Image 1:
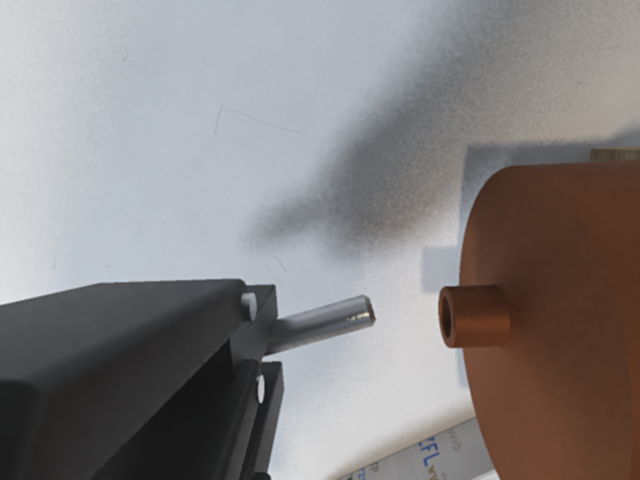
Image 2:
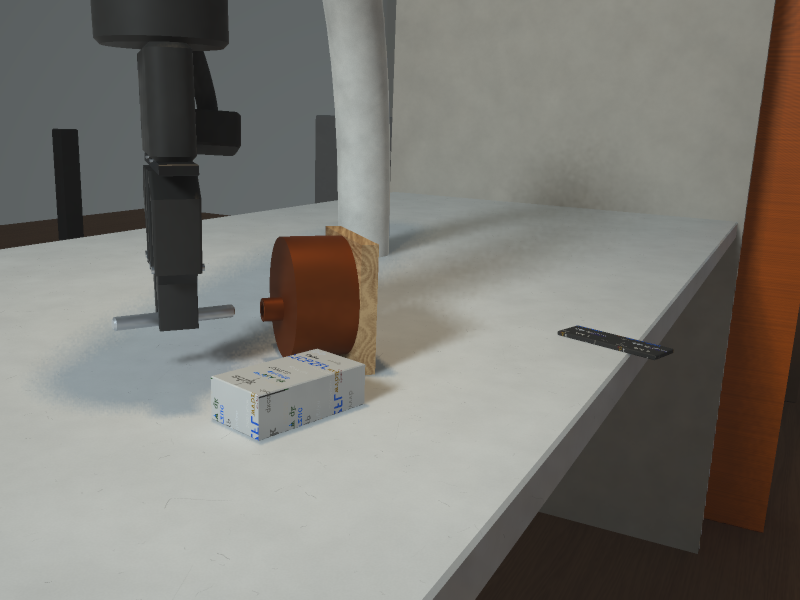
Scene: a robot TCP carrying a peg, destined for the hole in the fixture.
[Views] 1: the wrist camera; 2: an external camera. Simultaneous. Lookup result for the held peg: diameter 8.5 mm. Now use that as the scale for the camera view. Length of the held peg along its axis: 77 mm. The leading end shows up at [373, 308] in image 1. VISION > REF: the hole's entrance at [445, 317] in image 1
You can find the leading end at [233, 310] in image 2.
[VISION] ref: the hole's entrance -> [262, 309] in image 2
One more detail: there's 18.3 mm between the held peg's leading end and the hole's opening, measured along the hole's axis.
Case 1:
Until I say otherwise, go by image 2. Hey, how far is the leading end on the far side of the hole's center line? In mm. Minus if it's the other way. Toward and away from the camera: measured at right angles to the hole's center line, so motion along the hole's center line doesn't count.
2.8
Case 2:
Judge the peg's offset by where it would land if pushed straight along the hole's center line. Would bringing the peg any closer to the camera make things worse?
No
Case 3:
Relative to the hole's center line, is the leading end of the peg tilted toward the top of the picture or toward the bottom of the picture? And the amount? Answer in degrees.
Up, 3°
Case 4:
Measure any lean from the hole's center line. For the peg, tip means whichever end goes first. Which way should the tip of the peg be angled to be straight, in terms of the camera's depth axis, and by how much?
Toward the camera, 14°
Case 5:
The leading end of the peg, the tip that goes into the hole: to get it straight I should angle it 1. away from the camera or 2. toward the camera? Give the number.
2
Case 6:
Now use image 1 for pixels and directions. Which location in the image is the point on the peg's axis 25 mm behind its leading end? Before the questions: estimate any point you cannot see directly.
[280, 335]
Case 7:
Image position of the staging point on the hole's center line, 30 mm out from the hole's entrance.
[327, 321]
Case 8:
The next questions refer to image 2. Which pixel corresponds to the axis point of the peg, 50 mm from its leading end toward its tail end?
[157, 319]
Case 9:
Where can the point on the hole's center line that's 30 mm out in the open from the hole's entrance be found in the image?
[215, 312]
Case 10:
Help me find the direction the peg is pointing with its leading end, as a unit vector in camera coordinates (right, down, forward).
[0.81, -0.10, 0.58]
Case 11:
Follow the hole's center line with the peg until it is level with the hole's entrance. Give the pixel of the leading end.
[261, 309]
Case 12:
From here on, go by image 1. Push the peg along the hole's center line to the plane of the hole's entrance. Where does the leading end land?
[445, 306]
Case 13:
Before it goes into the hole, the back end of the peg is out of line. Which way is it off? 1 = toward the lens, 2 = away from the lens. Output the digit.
2
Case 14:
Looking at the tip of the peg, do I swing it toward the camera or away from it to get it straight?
Away
